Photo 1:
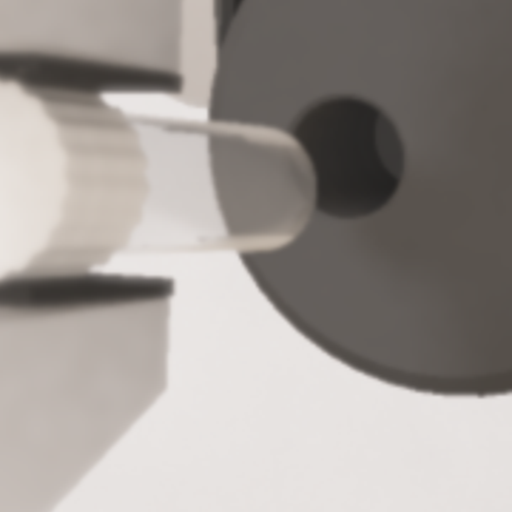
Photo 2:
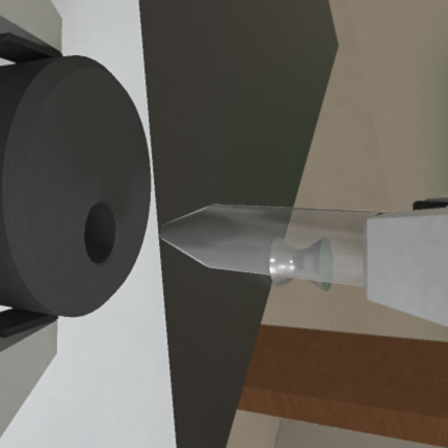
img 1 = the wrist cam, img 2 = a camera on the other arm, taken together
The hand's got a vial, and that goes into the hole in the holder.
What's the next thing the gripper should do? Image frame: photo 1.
Swing the vial's back end 7° down in the image and 3° away from the camera, pivoting on its tip. Move the vial 1.4 mm up in the image. Then push it straight in.
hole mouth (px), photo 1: (343, 159)
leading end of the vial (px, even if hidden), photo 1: (301, 190)
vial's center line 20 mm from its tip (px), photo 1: (187, 186)
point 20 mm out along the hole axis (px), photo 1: (239, 189)
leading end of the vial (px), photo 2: (163, 231)
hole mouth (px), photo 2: (102, 232)
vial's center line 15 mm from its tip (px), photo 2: (258, 239)
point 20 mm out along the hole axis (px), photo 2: (225, 241)
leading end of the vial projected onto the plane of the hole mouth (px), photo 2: (106, 228)
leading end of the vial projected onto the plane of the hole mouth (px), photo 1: (349, 175)
